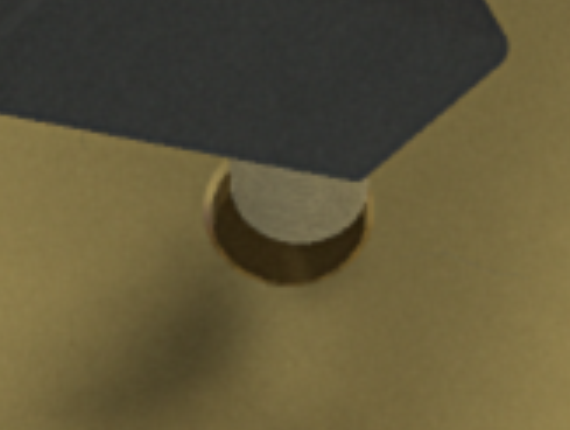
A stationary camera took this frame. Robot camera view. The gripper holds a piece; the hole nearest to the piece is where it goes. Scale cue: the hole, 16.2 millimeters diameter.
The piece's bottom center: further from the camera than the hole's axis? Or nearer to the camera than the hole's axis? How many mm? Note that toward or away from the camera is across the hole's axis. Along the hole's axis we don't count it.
nearer, 0.2 mm
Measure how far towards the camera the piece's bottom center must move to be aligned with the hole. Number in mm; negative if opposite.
-0.2
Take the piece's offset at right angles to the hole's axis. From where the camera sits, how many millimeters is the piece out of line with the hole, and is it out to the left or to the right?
1.1 mm, to the right
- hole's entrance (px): [289, 209]
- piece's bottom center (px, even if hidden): [299, 187]
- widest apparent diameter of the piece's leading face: 111 px
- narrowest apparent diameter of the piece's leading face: 97 px
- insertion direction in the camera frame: [-0.02, 0.48, 0.88]
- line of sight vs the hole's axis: 27.3 degrees
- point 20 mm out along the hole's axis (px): [288, 112]
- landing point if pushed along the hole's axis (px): [299, 210]
